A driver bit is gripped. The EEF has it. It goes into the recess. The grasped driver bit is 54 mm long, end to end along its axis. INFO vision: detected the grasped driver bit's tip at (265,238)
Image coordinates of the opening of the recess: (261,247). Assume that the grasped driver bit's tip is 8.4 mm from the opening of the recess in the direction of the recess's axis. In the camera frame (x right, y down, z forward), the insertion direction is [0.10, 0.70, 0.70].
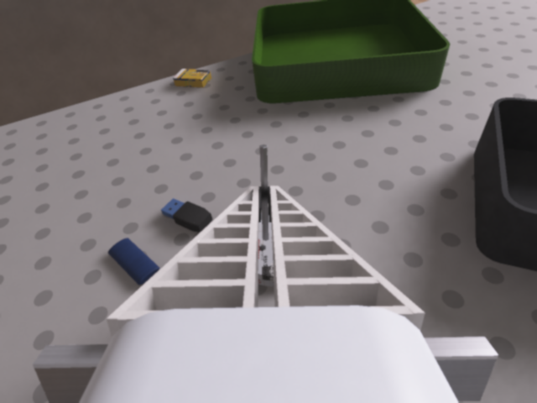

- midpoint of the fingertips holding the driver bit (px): (264,192)
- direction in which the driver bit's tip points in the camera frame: [0.01, 0.83, 0.55]
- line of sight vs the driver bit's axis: 50°
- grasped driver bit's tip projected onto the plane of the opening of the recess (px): (267,248)
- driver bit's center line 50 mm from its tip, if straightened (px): (253,166)
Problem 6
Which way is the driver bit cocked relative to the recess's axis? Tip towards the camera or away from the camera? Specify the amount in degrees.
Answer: towards, 11°
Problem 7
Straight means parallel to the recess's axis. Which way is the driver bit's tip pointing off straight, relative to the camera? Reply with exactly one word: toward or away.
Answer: toward
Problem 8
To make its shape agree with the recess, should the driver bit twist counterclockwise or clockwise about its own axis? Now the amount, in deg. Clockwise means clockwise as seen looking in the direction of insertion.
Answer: Unclear from this view: probably between 26° clockwise and 16° counterclockwise. A closer look or another angle would help.
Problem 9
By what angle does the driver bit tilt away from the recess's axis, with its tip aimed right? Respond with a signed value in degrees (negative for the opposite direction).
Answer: -6
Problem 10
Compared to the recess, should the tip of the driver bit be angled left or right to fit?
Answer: Right.
